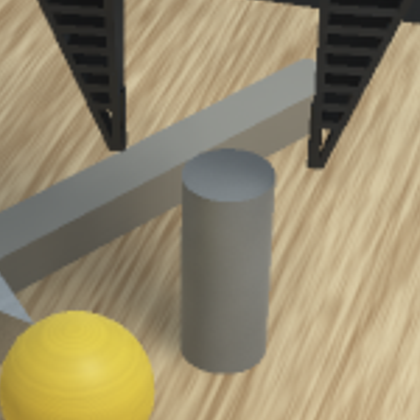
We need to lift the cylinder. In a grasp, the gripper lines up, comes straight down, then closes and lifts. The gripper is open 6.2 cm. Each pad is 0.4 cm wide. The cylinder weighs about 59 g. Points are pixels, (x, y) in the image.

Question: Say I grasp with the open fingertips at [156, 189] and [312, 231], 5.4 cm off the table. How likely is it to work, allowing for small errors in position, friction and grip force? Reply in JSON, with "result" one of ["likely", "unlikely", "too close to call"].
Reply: {"result": "too close to call"}
